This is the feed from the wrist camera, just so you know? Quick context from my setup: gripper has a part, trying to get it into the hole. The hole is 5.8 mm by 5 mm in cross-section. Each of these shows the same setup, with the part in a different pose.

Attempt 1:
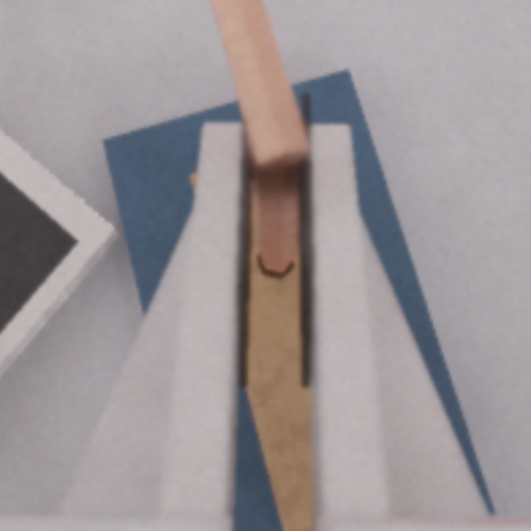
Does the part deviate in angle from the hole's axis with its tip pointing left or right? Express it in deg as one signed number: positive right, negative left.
0
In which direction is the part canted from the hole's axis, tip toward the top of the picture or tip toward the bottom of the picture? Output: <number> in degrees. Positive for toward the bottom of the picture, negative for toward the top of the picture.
0
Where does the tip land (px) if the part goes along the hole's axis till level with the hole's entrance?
[277, 258]

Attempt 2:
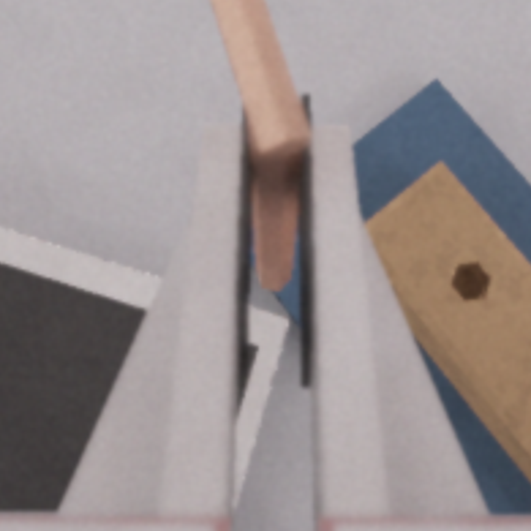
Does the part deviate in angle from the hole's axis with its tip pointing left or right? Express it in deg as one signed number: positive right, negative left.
0
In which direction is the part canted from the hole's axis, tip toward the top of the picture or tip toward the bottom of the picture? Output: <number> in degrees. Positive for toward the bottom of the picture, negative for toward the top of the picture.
0
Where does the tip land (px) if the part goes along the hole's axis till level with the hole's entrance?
[273, 276]

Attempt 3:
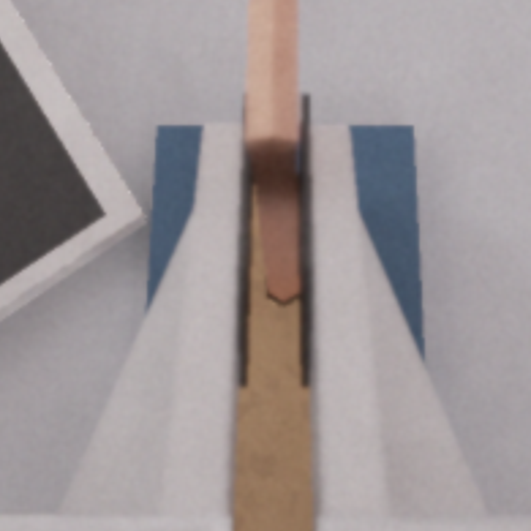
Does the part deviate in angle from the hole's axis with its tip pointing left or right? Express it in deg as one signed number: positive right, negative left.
0
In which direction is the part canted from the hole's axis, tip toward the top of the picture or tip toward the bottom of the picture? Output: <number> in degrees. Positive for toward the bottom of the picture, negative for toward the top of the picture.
0
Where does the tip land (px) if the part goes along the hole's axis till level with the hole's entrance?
[284, 285]

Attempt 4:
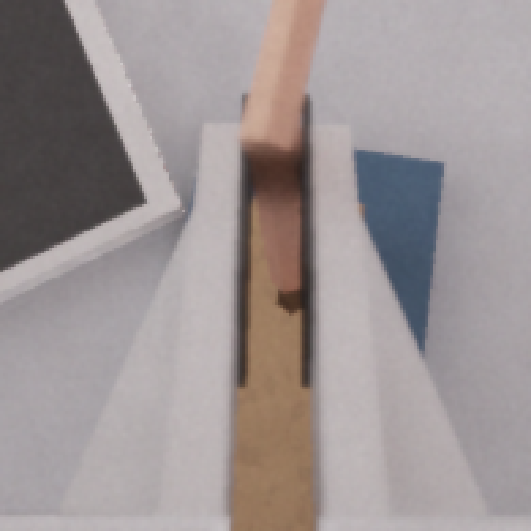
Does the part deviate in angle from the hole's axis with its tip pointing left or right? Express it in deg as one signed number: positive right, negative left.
-2
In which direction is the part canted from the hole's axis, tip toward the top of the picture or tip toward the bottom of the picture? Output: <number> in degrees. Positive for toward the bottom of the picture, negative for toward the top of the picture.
-1
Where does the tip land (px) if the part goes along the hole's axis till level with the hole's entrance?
[293, 295]

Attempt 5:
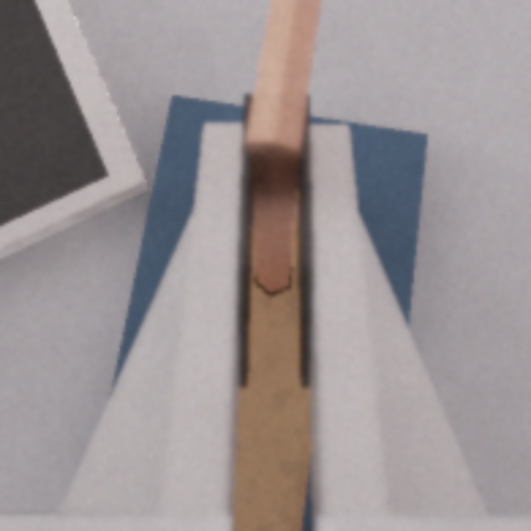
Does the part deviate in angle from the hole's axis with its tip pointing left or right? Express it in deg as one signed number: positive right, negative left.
0
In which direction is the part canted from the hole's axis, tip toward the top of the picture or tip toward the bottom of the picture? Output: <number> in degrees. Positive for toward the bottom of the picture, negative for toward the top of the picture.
0
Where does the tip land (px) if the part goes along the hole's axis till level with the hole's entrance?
[273, 274]

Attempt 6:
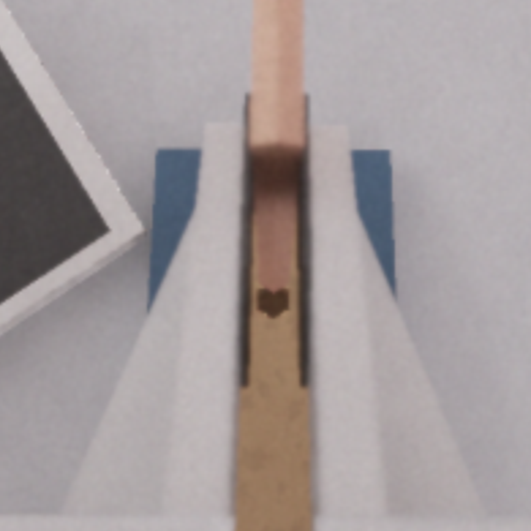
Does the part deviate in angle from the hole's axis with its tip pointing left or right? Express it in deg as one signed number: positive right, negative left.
0
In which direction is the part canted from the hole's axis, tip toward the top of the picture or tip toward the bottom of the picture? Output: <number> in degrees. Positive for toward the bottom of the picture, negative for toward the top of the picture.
0
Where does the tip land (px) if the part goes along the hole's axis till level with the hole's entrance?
[273, 299]

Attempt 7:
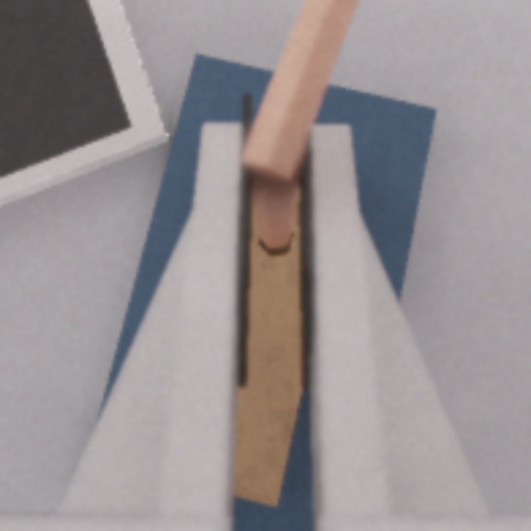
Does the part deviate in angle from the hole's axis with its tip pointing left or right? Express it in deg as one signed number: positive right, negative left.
-1
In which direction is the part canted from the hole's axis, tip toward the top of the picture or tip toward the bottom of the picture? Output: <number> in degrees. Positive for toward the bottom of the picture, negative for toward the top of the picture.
0
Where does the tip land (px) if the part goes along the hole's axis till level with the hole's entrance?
[276, 238]

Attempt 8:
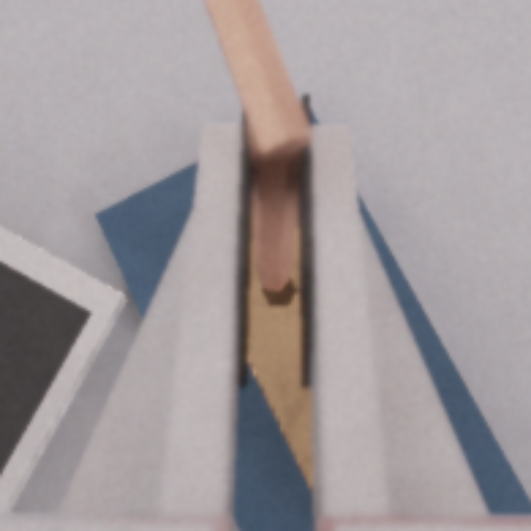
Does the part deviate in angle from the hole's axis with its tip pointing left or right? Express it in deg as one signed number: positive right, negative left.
0
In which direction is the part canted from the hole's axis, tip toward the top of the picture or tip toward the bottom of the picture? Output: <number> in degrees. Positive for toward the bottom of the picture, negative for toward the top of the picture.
0
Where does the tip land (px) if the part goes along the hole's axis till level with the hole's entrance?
[273, 297]
